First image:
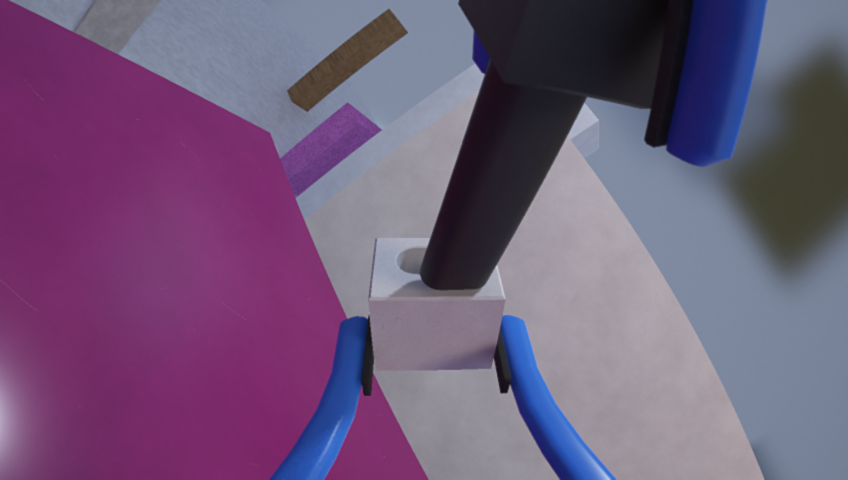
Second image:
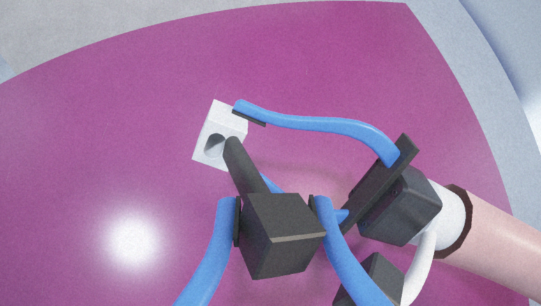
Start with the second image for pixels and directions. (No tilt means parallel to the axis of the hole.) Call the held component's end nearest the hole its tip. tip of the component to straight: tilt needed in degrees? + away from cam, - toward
-7°

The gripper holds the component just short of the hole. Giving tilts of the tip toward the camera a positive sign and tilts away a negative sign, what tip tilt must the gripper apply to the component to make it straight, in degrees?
+7°

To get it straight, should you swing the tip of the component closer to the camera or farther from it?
closer

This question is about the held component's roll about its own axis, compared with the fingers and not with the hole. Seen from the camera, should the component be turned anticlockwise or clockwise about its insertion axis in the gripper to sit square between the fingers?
Anticlockwise

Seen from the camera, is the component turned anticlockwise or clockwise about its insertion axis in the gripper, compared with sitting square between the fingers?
Clockwise

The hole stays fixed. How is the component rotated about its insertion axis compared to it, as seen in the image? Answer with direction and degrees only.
counterclockwise 9 degrees

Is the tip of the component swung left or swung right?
It's swung left.

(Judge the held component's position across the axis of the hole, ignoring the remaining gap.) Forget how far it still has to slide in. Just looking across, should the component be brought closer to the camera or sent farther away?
farther away

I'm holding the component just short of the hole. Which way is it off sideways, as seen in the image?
Right.

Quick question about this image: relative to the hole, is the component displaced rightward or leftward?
It's displaced rightward.

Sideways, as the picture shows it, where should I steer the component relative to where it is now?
Further left
